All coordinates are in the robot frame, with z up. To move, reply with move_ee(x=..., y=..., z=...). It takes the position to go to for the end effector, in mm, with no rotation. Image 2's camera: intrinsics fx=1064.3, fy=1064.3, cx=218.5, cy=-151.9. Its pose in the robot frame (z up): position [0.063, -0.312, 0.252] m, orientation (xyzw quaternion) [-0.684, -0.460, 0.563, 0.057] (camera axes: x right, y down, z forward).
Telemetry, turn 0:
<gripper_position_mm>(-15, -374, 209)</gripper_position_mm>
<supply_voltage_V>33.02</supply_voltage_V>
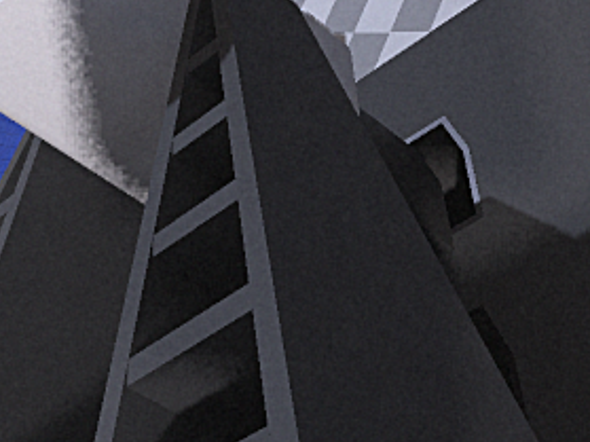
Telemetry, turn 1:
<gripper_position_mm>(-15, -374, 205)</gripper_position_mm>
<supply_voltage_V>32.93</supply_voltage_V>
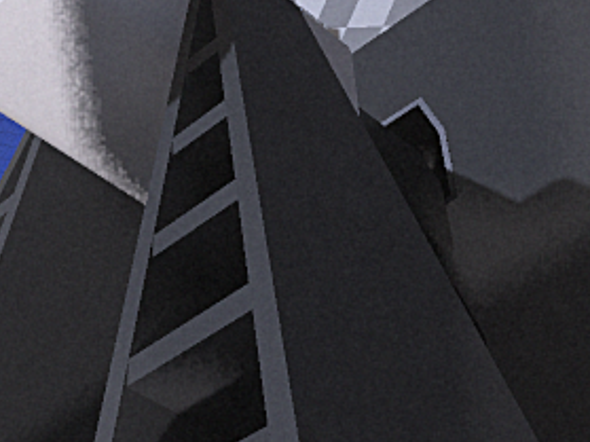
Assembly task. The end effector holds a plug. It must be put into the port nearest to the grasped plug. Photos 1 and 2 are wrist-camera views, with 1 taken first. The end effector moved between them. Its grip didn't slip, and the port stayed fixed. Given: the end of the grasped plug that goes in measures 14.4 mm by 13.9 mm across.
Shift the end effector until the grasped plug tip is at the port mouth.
move_ee(x=-24, y=-375, z=203)
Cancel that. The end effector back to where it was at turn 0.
move_ee(x=-15, y=-374, z=209)
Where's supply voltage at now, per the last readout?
32.93 V
